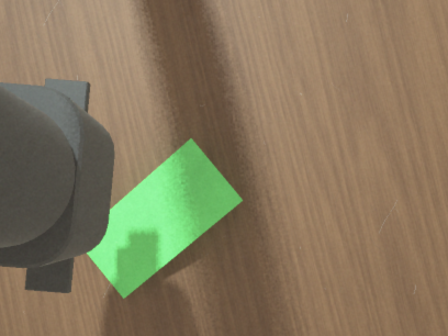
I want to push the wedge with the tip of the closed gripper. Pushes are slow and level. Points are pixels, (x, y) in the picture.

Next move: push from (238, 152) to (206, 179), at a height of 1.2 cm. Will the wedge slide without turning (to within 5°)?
Yes
